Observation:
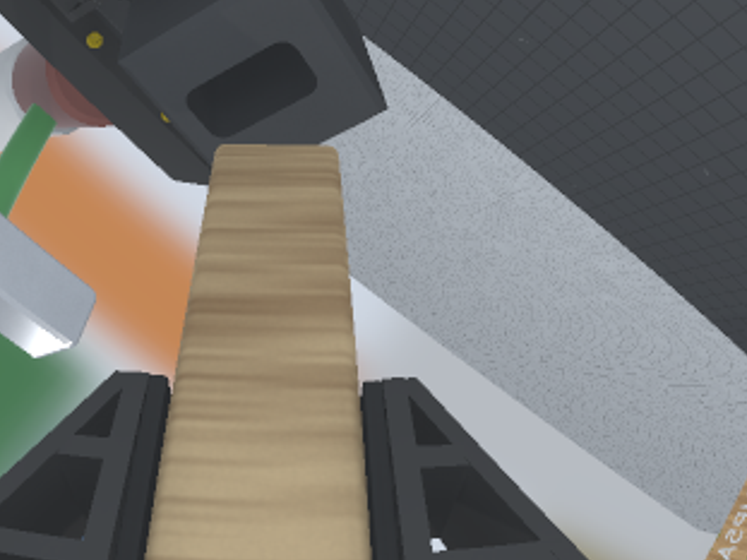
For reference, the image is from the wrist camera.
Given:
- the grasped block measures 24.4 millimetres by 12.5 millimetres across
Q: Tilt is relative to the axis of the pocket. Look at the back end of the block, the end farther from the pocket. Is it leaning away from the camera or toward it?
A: Toward it

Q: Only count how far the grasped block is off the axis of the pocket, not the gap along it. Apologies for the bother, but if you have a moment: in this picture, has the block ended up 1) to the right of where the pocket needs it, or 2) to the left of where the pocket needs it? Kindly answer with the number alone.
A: 1

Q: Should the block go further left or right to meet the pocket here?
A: left

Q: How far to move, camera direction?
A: 6.6 mm toward the camera.

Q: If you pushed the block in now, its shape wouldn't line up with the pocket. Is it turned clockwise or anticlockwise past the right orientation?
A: It's turned clockwise past it.

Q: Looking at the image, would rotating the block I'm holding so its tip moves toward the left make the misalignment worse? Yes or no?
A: No
